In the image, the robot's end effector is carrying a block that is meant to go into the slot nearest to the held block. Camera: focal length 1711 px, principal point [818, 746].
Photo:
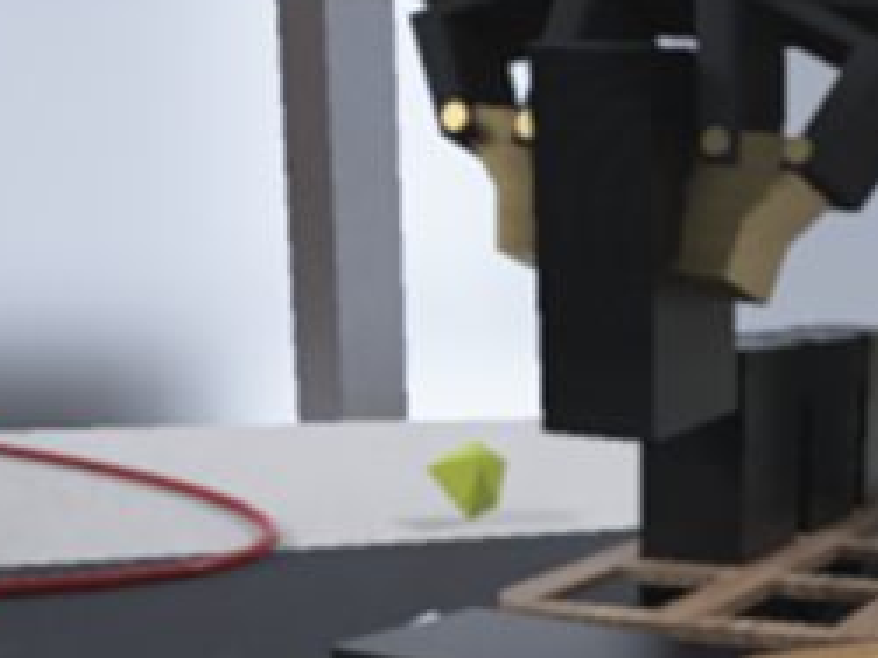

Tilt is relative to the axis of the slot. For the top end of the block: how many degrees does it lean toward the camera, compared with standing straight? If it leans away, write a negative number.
+5°

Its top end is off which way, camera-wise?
Toward the camera.
